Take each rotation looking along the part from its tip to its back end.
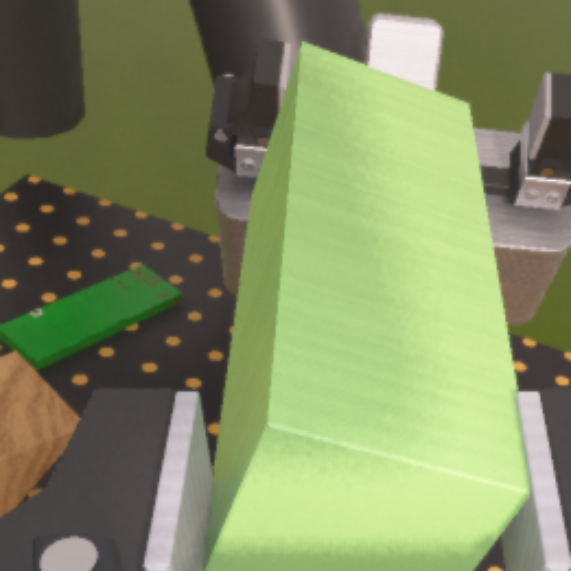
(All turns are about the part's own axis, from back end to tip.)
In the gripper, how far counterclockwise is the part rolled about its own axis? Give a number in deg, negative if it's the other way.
+21
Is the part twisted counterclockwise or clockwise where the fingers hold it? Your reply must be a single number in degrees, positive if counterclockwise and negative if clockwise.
+21
